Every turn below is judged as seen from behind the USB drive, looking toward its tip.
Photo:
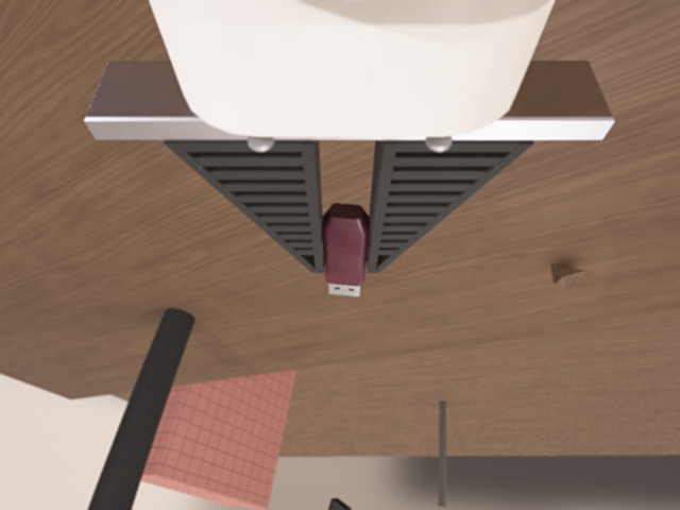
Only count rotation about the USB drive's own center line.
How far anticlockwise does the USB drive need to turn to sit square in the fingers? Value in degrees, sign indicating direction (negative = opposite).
+6
